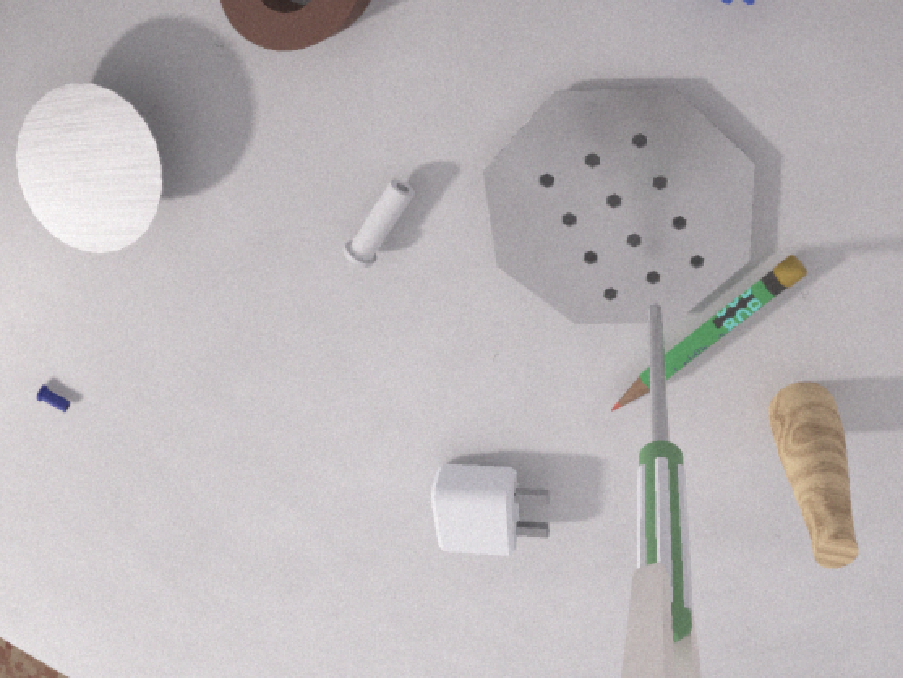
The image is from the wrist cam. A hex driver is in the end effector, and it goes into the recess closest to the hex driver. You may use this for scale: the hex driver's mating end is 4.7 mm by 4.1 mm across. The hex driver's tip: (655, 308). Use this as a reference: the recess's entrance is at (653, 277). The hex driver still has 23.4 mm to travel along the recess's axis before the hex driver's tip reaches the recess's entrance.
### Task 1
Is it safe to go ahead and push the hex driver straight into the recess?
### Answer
Yes. It's lined up and straight, so push it straight in.

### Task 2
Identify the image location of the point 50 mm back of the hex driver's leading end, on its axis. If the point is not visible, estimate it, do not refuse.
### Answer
(658, 393)

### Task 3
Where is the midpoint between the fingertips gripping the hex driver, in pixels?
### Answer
(665, 588)

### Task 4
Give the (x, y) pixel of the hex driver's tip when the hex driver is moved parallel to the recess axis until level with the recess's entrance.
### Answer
(654, 278)

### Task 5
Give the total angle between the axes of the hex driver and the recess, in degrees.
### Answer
0°
